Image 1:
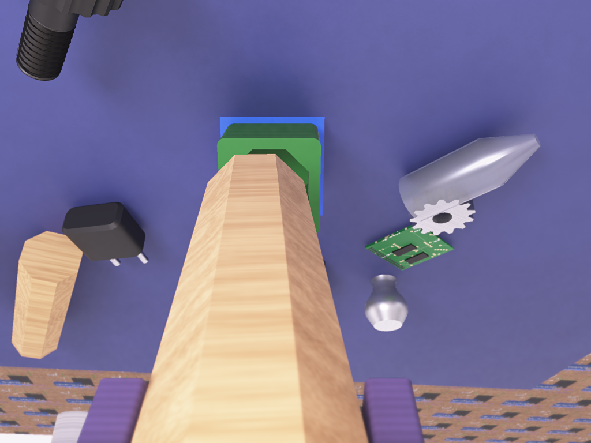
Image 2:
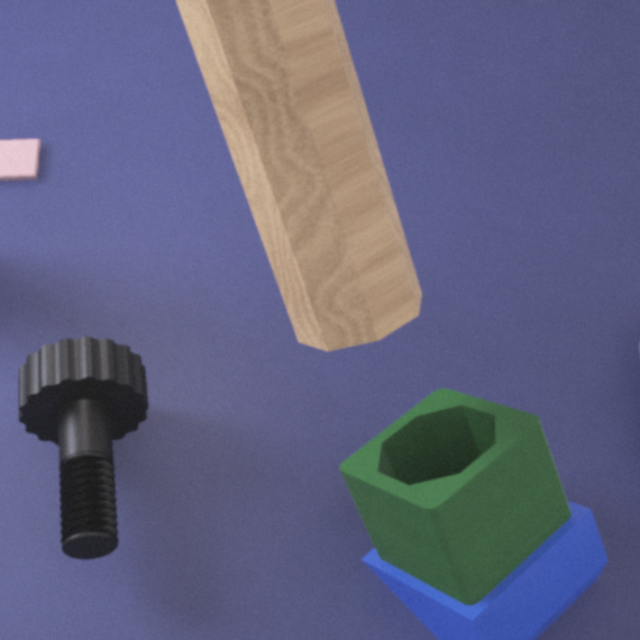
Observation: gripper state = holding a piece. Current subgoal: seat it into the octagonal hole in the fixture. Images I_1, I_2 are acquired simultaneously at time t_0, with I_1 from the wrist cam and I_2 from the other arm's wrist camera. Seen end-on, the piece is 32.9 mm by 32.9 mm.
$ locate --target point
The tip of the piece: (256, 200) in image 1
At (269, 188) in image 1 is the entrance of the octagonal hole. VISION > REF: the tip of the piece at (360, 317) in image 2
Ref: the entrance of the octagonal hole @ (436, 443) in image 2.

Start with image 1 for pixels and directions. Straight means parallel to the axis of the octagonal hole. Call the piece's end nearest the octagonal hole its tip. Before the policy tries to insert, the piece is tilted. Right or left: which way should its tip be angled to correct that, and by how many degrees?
Right, 3.7 degrees

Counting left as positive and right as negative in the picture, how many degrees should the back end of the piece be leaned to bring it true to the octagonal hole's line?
3.7°

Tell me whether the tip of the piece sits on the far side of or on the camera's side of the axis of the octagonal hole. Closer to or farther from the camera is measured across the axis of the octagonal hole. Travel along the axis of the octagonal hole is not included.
camera's side

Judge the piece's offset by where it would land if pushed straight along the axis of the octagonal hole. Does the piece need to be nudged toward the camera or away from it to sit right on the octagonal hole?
Away from it

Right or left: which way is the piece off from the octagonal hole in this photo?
It's off to the left.

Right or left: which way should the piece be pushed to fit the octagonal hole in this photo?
It should be pushed to the right.

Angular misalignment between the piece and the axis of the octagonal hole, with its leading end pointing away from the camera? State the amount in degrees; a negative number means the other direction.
-0.5
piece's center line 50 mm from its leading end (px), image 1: (255, 263)
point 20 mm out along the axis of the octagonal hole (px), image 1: (267, 203)
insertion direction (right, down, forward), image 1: [0.00, -0.35, 0.94]
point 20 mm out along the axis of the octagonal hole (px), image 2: (413, 383)
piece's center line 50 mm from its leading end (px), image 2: (302, 140)
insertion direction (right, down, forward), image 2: [0.35, 0.85, 0.40]
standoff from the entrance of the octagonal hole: 41 mm
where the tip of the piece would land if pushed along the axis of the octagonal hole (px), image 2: (411, 441)
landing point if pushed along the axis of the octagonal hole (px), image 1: (263, 169)

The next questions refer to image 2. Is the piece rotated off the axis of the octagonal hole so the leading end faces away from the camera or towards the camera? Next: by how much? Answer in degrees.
towards, 0.8 degrees
